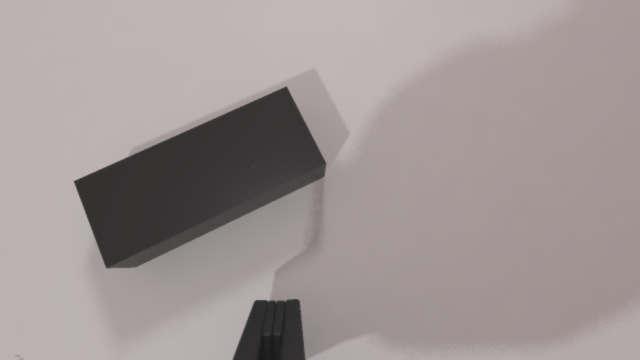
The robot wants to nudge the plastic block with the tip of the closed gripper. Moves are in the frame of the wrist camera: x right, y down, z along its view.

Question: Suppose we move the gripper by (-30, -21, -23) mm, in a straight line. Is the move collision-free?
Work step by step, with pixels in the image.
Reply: Path of the gripper's tip: (278, 333) to (130, 281)
Height above the table: 5 mm to 31 mm
Nothing is in the way.
Answer: Yes.
